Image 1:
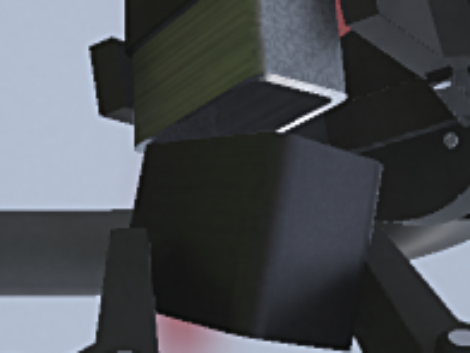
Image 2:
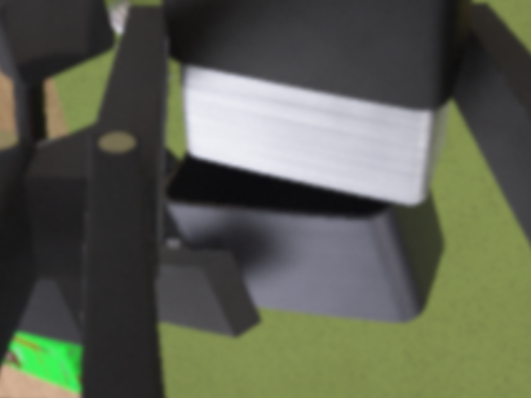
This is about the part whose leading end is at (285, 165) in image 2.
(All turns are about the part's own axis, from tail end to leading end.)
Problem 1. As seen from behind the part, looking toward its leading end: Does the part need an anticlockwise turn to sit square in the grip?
Yes
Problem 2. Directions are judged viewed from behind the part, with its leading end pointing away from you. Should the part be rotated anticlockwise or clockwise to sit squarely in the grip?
Anticlockwise
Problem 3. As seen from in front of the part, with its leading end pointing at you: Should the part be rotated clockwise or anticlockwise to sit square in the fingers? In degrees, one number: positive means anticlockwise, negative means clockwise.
-26
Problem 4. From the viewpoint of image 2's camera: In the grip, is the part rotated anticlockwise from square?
Yes
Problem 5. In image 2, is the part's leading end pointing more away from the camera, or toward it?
Toward
